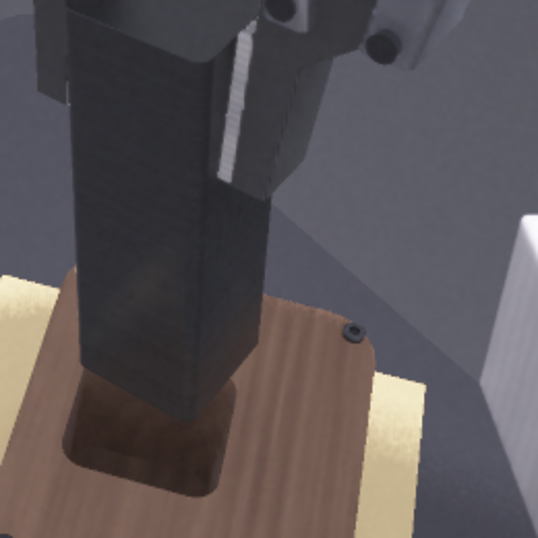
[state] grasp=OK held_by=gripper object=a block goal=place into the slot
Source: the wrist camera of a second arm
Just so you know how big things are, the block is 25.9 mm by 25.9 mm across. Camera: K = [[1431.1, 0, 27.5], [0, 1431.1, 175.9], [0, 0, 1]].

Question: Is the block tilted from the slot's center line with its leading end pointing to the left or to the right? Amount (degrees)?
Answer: right, 8 deg
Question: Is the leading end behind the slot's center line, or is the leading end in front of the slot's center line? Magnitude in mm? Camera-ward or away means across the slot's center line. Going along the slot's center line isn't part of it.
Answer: behind, 2.8 mm
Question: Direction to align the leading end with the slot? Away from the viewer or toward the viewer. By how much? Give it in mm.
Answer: toward, 2.8 mm
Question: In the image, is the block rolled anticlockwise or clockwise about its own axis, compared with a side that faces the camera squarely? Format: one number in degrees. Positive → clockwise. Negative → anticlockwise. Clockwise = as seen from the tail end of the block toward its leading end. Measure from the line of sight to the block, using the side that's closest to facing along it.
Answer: 32
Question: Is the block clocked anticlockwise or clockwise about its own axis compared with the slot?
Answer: clockwise
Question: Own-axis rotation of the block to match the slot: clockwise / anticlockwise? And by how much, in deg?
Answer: anticlockwise, 22 deg
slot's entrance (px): [151, 417]
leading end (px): [169, 349]
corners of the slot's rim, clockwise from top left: [93, 337], [240, 377], [214, 503], [55, 459]
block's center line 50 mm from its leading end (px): [174, 156]
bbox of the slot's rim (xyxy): [55, 337, 240, 503]
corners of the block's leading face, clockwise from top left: [151, 279], [263, 337], [189, 427], [74, 362]
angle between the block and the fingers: 4 deg
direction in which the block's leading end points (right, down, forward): [0.05, 0.72, 0.69]
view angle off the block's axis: 40 deg
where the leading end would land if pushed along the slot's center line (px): [155, 406]
